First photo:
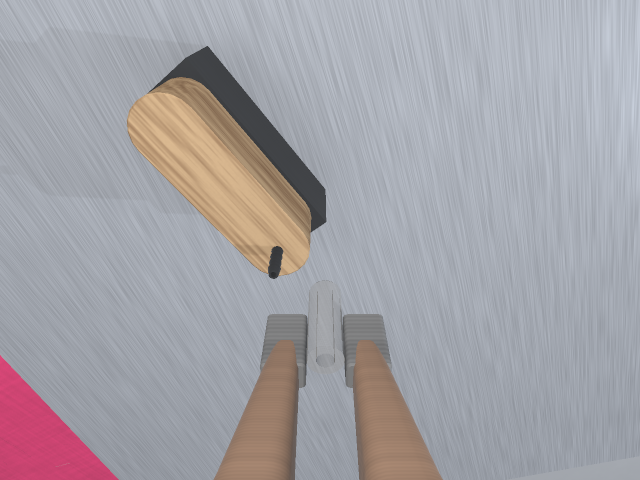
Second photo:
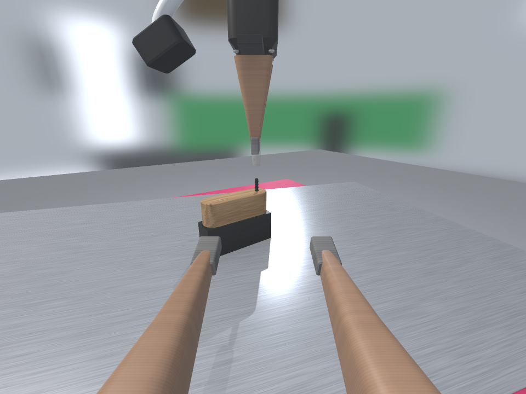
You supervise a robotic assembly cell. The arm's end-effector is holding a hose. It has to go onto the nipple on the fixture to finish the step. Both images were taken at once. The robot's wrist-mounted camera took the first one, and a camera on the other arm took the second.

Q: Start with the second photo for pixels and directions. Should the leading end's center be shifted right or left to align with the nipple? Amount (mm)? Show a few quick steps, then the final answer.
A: Leading end at (256, 165), nipple at (256, 178)
Gap along the axis ≈ 10.4 mm
Pushed straight on, it lands at (256, 174)
Its miss has a component of 0.0 px left
Scale that way ≈ 0.93 px/mm
Offset = 0.0 / 0.93 = 0.0 mm
Final answer: 0.0 mm
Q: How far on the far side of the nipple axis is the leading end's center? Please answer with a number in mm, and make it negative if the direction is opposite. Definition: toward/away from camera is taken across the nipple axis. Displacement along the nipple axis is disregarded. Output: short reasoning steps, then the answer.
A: The second photo: leading end at (256, 165), nipple at (256, 178)
The first photo: leading end at (324, 292), nipple at (273, 274)
Let g be the gap along the axis, d the offset away from the second photo's camera, and s the offset to the right in the second photo
s ≈ 0.0 mm
In the second photo it looks 14.1 mm out along the axis: 0.97 g + 0.25 d = 14.1
In the first photo it looks 15.3 mm across the axis (right is positive): 0.97 d + 0.25 s = 15.3
Solving: g = 10.5 mm, d = 15.8 mm
Final answer: +15.8
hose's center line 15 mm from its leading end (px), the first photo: (325, 328)
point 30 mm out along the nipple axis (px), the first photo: (262, 344)
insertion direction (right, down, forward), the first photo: [0.00, -0.51, 0.86]
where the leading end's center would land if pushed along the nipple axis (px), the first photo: (324, 272)
